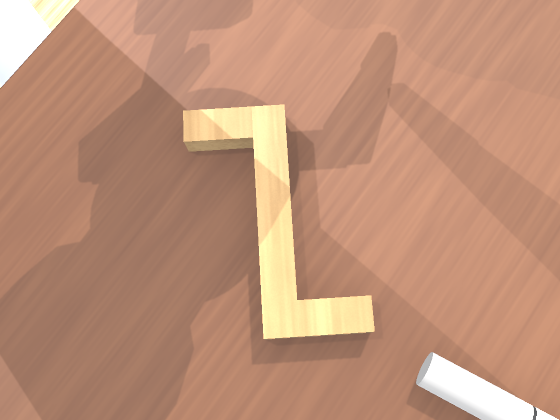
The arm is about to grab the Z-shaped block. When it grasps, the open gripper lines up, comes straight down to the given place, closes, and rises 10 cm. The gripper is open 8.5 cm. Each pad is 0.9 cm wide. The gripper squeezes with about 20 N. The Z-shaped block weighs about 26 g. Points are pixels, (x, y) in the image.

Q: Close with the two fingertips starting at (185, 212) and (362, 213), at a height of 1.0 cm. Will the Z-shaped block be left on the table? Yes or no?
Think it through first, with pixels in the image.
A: Way in: clear.
The fingers overlap it by 0.5 cm from their tips.
Width at the pads: 1.6 cm
Once gripped, the pads press on it head-on.
Weight: about 26 g
Center of mass: (274, 219), 0.3 cm horizontally from the middle of where it's gripped
The pads can hold that.
Answer: No
